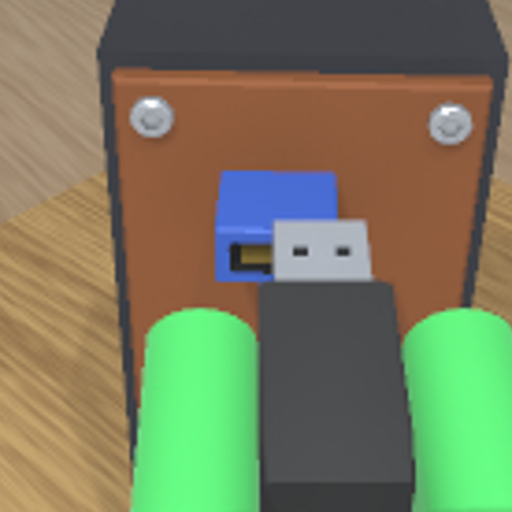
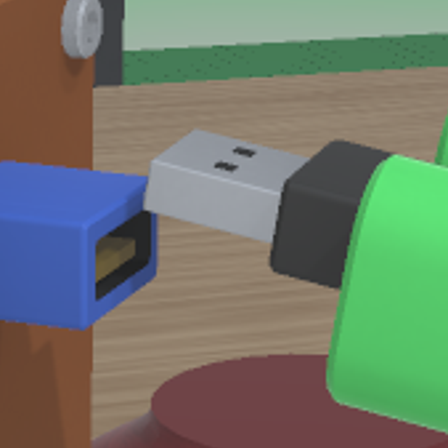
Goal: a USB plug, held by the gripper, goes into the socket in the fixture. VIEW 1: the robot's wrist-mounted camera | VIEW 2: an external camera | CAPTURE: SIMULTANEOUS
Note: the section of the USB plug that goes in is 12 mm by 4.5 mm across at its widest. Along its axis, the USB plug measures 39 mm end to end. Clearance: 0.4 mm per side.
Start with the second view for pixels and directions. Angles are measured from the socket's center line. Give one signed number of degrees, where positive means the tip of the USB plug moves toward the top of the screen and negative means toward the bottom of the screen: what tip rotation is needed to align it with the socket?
-8

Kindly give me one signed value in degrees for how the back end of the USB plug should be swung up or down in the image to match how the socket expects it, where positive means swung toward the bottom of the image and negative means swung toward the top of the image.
-8°

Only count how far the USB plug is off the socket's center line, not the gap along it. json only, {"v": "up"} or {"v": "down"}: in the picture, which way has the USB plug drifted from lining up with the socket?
{"v": "up"}

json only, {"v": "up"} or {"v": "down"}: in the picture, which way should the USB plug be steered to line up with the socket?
{"v": "down"}

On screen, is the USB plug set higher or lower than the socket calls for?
higher

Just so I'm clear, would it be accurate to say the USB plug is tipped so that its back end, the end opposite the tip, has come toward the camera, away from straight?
No

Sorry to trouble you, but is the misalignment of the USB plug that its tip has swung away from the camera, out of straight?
No

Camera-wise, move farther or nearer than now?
Nearer

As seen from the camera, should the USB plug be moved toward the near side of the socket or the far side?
near
